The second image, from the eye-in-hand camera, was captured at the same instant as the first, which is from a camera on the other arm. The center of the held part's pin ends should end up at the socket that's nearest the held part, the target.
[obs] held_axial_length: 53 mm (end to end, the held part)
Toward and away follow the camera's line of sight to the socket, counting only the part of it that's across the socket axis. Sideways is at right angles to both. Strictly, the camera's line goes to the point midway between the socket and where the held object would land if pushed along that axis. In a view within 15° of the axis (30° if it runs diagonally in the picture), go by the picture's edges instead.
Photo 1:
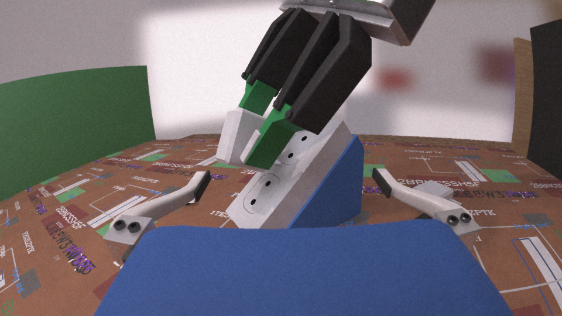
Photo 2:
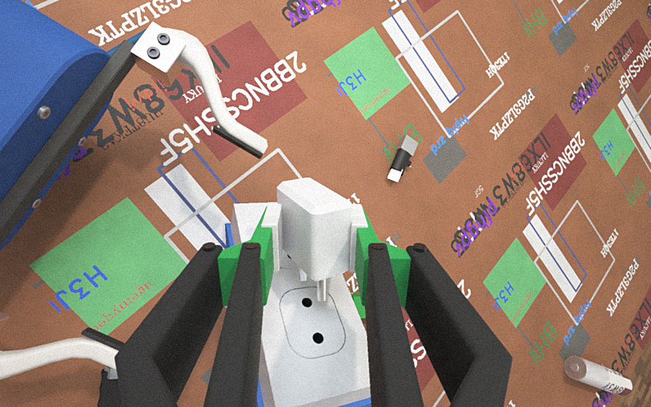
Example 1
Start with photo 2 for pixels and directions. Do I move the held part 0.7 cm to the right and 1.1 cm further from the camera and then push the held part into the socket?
Not yet. That move goes the wrong way. Tilt the held part's back end 20 deg to the right and 16 deg nearer to the camera, pivoting on its leading end. Roll it 8 deg clockwise, as seen from its back end. Shift the held part 0.7 cm to the right and 1.1 cm nearer to the camera. Then push it straight in.

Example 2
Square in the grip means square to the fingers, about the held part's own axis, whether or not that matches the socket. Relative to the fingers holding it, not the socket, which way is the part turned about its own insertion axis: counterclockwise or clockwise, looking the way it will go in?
Counterclockwise

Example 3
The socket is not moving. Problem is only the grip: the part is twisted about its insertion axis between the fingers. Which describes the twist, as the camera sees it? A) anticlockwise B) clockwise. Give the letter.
A

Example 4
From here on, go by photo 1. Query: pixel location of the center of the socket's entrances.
[297, 146]

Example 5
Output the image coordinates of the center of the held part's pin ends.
[282, 152]

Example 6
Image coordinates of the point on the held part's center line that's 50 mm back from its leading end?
[229, 135]

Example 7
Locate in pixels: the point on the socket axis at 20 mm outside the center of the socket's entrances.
[283, 130]

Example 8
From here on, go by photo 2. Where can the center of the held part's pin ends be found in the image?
[312, 289]

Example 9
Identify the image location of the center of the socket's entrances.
[312, 319]

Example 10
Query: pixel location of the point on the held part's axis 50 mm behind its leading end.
[312, 196]

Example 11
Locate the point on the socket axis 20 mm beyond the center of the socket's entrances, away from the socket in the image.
[323, 298]

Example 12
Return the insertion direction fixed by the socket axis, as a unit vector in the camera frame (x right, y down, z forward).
[-0.25, 0.70, 0.67]

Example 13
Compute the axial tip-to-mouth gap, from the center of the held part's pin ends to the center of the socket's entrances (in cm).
0.7 cm

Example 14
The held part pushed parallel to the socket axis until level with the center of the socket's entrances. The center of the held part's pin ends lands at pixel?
[308, 296]

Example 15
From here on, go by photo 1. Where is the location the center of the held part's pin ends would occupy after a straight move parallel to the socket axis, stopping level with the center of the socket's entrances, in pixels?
[287, 157]

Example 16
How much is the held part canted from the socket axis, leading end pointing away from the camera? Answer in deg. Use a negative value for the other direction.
14

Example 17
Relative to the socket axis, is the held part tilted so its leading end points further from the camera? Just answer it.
yes
